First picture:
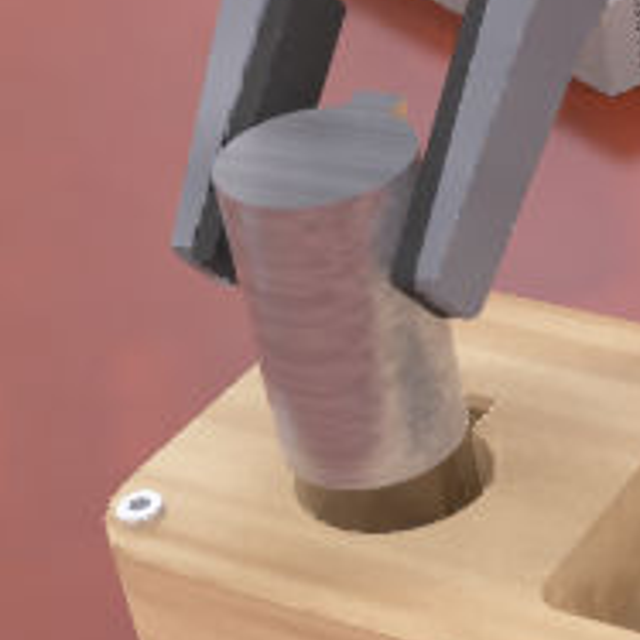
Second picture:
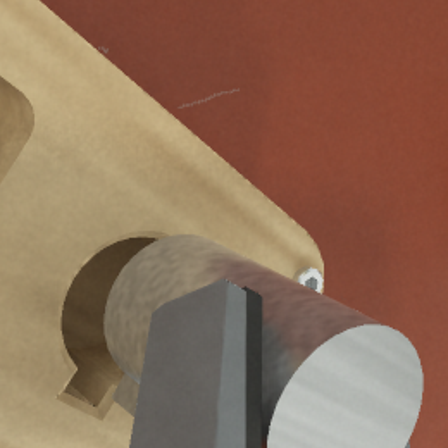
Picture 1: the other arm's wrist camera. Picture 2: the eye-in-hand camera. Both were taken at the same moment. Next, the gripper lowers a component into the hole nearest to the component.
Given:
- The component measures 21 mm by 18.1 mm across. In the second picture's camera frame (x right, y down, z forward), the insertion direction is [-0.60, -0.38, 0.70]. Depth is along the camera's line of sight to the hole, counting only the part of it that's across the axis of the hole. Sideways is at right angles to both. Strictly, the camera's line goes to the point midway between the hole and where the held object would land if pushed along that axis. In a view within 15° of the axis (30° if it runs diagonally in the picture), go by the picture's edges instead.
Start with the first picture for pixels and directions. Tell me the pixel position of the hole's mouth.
(398, 466)
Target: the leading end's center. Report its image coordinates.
(374, 431)
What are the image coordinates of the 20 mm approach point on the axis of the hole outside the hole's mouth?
(363, 297)
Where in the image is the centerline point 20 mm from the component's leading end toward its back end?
(337, 254)
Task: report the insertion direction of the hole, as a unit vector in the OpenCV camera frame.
[0.07, 0.83, 0.56]
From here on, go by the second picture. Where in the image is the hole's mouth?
(138, 316)
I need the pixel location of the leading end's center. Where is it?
(177, 312)
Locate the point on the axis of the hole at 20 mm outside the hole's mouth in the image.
(231, 378)
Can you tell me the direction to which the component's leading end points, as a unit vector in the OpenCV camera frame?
[-0.60, -0.38, 0.70]
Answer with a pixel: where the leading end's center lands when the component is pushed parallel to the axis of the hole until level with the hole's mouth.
(149, 294)
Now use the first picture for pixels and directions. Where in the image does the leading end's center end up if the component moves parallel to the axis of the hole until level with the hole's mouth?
(385, 484)
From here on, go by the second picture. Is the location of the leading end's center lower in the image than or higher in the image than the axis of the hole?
higher
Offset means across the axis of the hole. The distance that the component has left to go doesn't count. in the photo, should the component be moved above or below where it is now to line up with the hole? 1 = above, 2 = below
2
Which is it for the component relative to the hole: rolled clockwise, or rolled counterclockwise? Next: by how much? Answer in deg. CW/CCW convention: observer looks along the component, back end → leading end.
counterclockwise, 5 degrees
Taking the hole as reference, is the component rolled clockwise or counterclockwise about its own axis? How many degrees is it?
counterclockwise, 5 degrees
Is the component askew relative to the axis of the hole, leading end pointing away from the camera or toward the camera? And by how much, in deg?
0 degrees
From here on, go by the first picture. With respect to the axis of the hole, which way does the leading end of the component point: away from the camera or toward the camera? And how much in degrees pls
0 degrees
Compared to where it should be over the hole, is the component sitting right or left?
left
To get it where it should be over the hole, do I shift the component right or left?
right
